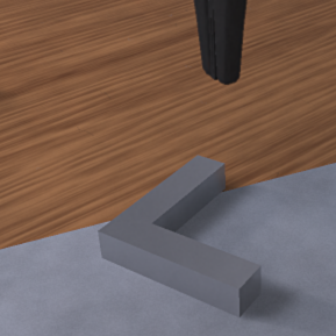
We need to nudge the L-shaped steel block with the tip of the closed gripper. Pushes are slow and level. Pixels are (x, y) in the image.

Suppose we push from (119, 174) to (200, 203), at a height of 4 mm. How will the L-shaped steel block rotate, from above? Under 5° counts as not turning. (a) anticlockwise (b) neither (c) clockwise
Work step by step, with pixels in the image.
In the image, it goes mostly right.
The center of mass is at (177, 231). Projected to the push's height, it's at (177, 238).
The push's line passes above the center of mass.
Pushing right, above the center of mass, turns it clockwise.
Answer: c
